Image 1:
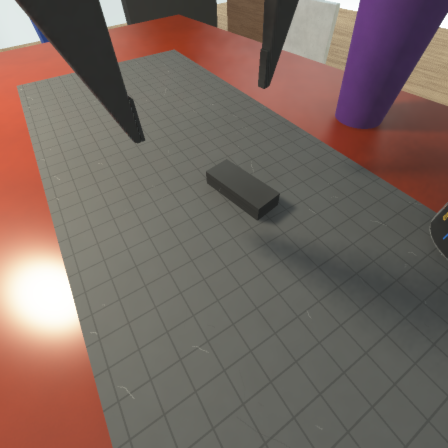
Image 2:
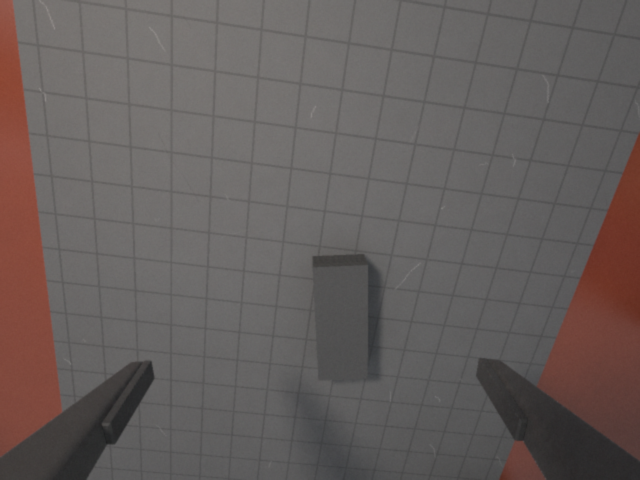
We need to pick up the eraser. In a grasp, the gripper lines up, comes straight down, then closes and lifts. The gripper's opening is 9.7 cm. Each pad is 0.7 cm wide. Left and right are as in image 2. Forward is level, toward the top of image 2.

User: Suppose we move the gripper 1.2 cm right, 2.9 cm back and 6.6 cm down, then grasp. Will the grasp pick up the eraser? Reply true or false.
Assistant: true

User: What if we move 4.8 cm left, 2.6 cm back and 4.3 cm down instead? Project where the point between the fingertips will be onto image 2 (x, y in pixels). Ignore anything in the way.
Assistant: (203, 353)

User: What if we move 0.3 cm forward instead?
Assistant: (316, 360)
